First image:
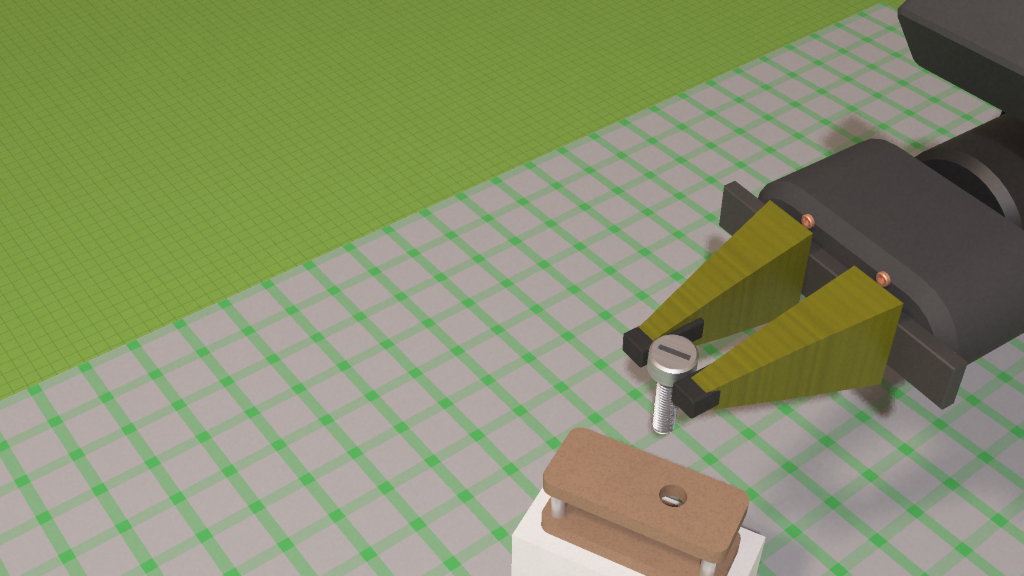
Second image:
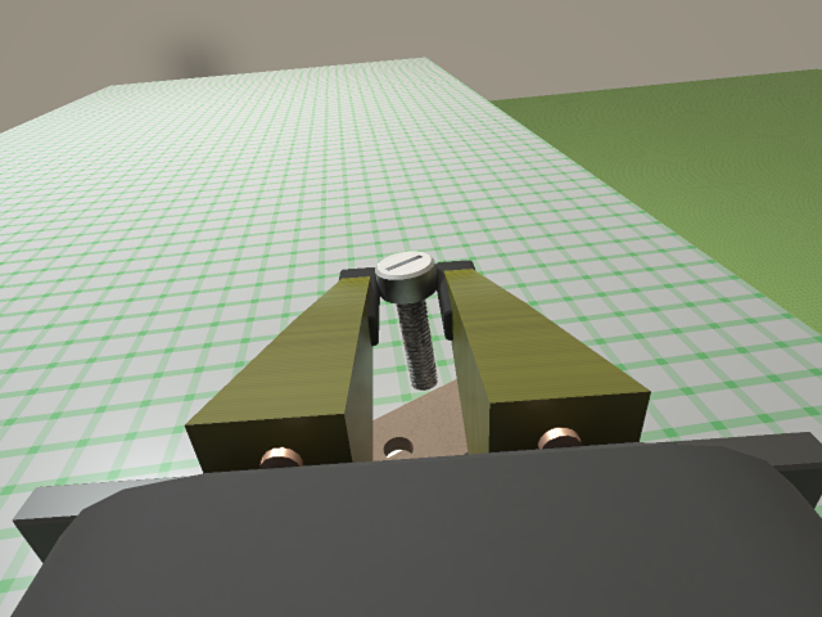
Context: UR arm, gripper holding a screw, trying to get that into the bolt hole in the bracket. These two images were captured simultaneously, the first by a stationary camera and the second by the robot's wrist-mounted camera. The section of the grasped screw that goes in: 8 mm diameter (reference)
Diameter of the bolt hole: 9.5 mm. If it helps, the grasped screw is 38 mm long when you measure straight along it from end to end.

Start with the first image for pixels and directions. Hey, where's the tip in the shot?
(662, 425)
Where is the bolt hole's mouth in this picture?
(673, 495)
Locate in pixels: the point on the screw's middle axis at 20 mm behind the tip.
(668, 388)
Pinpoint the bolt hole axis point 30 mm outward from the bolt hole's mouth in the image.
(682, 436)
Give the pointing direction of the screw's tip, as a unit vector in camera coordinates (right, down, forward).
[0.01, 0.67, 0.74]
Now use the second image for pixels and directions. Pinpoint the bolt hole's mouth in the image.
(398, 448)
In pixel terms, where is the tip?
(424, 382)
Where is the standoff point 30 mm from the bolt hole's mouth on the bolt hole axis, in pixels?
(390, 376)
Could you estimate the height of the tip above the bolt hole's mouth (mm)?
26.6
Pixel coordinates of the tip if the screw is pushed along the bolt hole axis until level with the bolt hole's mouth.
(428, 446)
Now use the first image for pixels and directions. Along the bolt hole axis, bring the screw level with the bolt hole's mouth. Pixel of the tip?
(655, 477)
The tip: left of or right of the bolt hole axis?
Left
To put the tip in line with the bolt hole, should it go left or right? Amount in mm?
6.7 mm right
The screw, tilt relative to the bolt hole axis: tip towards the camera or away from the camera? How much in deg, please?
6 degrees away
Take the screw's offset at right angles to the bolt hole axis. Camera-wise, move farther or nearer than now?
Nearer
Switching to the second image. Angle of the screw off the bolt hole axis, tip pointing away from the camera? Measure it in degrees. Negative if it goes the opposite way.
-4
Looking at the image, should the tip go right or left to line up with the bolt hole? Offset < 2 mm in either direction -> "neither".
Left
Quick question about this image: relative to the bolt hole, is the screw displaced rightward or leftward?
It's displaced rightward.
